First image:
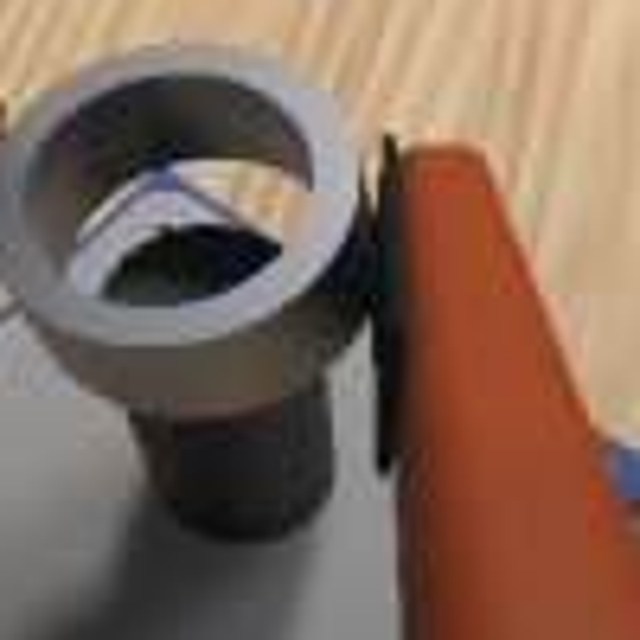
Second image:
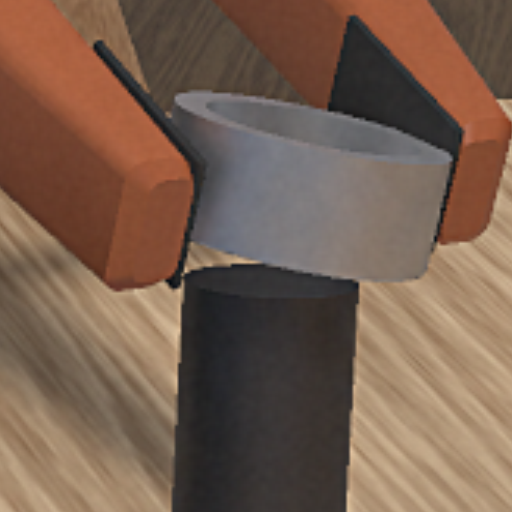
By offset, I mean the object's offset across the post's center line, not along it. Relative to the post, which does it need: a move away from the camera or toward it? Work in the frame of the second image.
away
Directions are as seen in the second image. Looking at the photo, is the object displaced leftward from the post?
No
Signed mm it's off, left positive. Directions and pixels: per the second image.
-1 mm
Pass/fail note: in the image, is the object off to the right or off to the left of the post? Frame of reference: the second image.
Off to the right
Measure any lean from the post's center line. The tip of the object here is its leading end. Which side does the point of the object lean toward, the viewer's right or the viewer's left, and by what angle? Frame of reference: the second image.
The viewer's left, 9°
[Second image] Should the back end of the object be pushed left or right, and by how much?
Left, 9°
